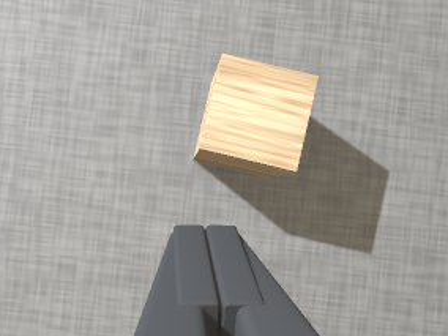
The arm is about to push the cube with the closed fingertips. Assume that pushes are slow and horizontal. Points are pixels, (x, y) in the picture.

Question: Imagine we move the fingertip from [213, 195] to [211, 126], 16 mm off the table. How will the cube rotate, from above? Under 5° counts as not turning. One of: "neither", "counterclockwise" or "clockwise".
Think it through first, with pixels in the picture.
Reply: In the picture, it goes mostly up.
The center of mass is at [249, 122].
The push's line passes left of the center of mass.
Pushing up, left of the center of mass, turns it clockwise.
Answer: clockwise
